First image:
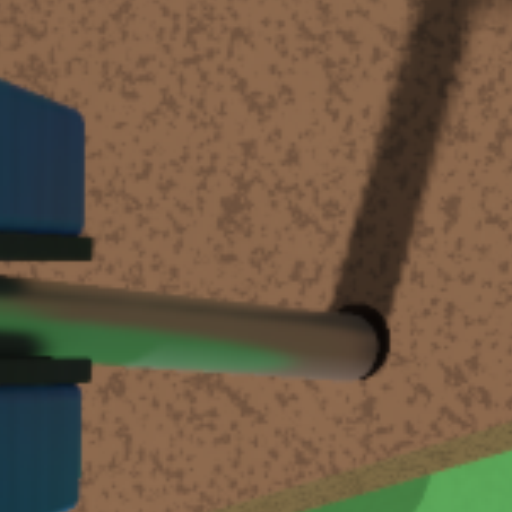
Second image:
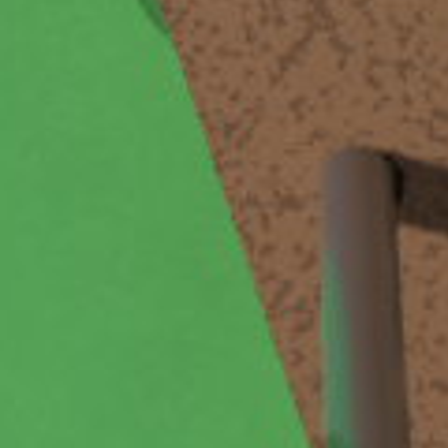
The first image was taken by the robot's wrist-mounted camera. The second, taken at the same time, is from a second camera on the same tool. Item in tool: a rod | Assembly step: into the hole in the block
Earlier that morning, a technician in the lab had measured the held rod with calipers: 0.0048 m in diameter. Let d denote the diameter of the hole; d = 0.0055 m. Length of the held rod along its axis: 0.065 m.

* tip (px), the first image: x=347, y=347
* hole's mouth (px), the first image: x=356, y=341
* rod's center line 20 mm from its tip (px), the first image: x=198, y=334
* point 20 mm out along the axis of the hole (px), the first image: x=207, y=327
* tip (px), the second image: x=355, y=179
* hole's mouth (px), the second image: x=362, y=186
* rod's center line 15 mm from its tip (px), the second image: x=361, y=305
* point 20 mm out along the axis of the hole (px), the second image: x=371, y=359
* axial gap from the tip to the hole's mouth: 0.01 cm
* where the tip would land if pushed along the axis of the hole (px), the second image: x=355, y=178
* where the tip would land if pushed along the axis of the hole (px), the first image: x=348, y=347
